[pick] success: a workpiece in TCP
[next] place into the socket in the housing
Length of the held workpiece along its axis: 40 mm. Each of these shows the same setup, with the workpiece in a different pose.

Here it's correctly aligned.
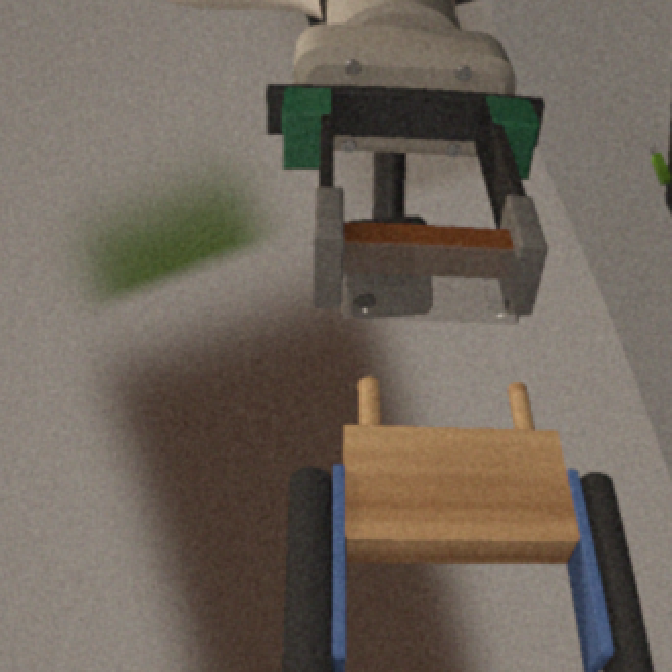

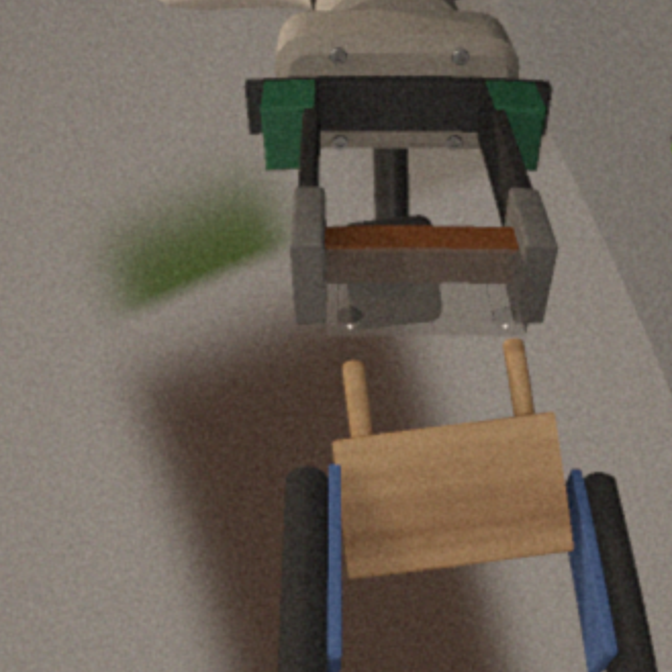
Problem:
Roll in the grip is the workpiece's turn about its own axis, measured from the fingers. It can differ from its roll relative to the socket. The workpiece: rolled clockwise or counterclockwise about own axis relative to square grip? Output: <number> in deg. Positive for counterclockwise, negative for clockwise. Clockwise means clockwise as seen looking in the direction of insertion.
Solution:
10.2
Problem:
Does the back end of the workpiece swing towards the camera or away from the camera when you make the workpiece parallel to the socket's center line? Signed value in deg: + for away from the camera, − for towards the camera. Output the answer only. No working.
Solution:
-33.1
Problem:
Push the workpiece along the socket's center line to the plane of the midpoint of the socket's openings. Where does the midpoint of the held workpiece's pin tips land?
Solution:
[428, 316]
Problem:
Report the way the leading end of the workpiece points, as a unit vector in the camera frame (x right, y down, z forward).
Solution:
[-0.12, -0.99, 0.08]

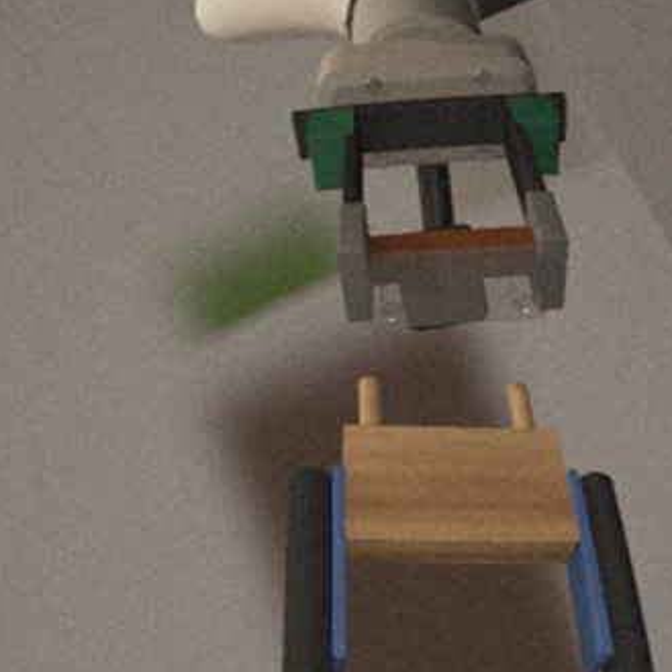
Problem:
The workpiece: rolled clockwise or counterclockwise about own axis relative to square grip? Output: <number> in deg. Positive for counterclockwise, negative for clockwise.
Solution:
0.0
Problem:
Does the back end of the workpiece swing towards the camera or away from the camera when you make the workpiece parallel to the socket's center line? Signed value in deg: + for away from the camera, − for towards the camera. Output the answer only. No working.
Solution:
-1.7
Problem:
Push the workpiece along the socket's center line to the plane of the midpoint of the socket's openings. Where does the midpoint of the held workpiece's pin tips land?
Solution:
[435, 303]
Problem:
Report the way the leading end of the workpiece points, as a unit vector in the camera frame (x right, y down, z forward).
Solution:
[0.00, -0.80, 0.60]

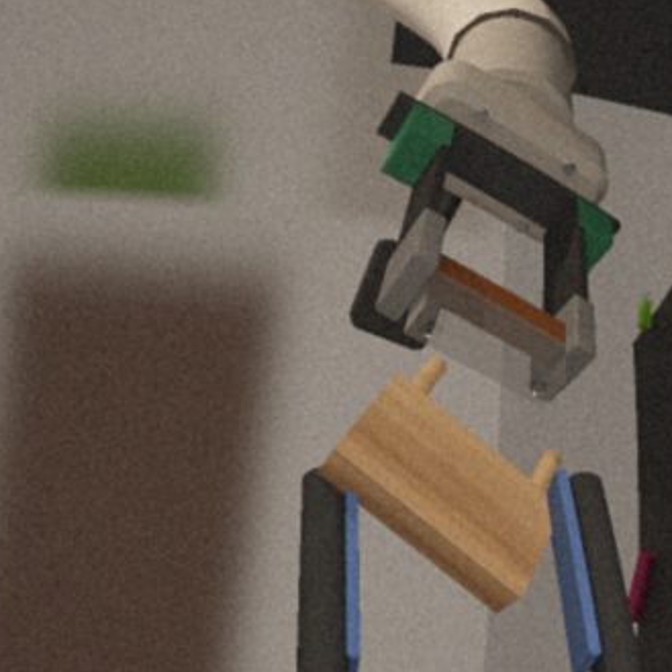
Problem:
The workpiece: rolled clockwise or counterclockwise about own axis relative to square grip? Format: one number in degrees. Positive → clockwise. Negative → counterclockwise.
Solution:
25.8
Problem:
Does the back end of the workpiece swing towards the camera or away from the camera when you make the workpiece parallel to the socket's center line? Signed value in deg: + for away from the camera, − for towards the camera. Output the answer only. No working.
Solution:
8.5
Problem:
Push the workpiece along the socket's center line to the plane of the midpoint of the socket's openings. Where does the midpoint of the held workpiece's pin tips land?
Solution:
[504, 321]
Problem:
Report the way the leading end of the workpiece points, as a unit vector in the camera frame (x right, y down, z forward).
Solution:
[0.47, -0.60, 0.65]

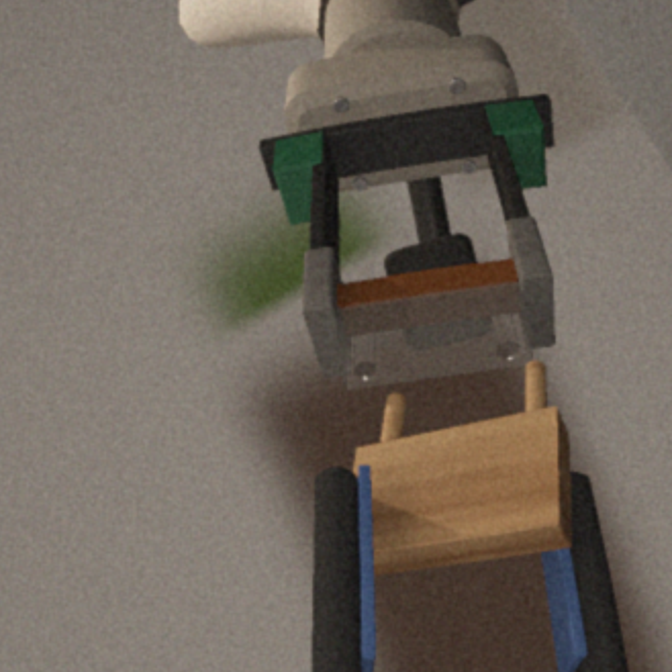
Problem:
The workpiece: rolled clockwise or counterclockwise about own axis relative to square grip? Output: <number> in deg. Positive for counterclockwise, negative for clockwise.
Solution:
30.3
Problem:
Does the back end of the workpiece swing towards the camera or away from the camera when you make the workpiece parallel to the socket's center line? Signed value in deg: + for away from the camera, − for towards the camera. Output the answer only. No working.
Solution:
-0.8
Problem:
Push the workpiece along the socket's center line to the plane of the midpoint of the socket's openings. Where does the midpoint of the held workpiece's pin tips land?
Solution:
[460, 356]
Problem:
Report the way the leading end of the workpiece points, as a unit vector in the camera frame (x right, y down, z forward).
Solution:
[0.15, -0.82, 0.55]

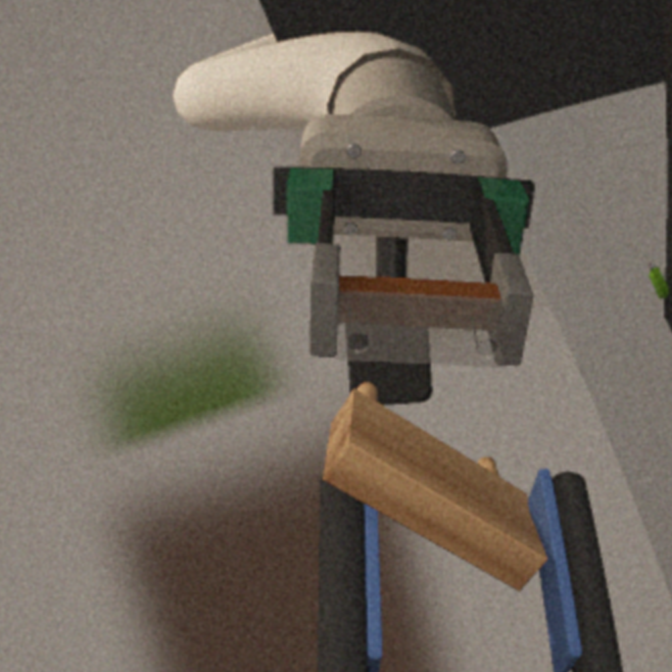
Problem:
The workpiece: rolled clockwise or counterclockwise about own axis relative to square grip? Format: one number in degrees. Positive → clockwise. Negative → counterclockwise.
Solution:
30.1
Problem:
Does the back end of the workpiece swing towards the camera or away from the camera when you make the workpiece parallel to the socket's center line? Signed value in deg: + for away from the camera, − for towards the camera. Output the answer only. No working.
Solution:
15.3
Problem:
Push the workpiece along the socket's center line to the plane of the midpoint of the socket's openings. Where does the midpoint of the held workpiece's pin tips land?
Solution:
[420, 358]
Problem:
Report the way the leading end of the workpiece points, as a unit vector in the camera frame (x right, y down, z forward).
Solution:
[0.06, -0.46, 0.89]

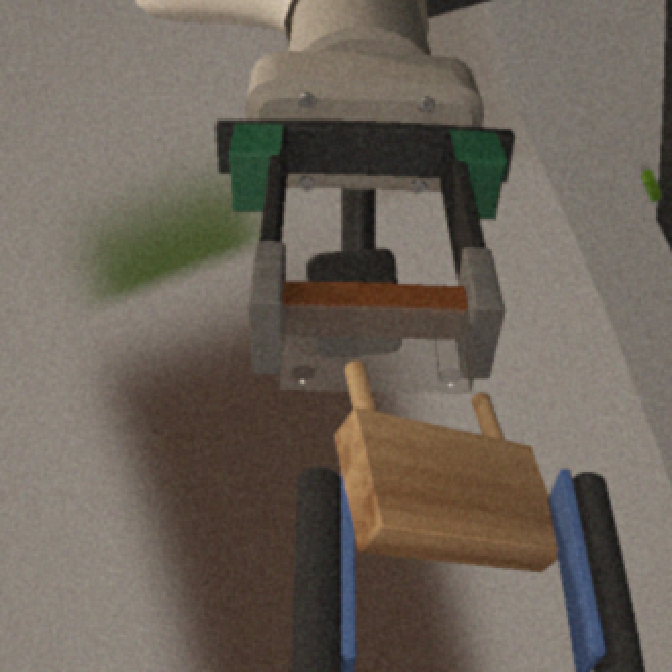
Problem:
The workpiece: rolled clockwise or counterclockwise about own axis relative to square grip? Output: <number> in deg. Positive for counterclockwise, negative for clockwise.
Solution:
-25.5
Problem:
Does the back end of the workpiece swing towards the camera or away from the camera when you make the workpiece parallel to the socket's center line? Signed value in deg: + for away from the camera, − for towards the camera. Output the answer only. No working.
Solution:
-3.0
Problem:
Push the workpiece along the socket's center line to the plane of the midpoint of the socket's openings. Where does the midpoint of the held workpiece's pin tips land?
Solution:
[418, 367]
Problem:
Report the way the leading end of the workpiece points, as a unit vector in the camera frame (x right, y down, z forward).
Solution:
[-0.16, -0.81, 0.56]

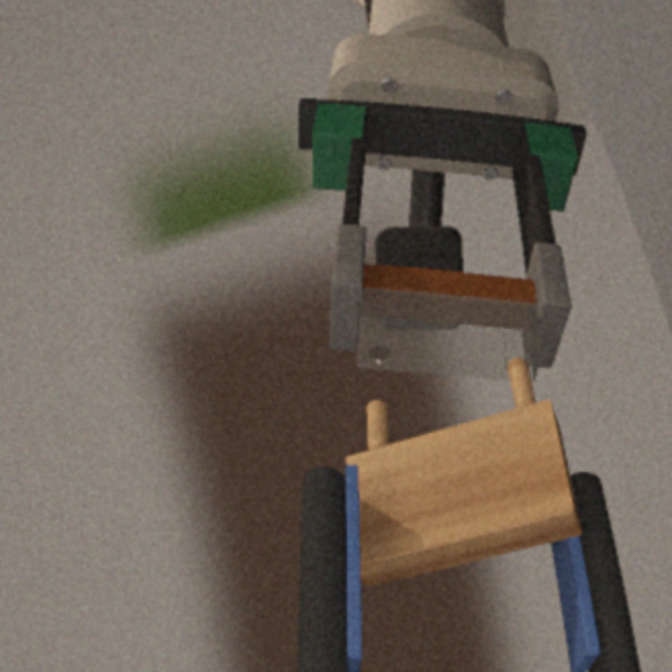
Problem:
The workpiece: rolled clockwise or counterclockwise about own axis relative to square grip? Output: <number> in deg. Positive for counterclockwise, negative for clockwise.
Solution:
26.5
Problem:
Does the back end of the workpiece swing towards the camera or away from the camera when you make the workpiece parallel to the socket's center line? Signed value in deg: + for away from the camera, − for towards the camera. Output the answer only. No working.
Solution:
2.6
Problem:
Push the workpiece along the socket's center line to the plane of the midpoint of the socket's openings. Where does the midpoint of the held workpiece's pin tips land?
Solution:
[445, 338]
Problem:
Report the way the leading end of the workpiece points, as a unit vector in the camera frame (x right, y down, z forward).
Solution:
[0.00, -0.80, 0.60]
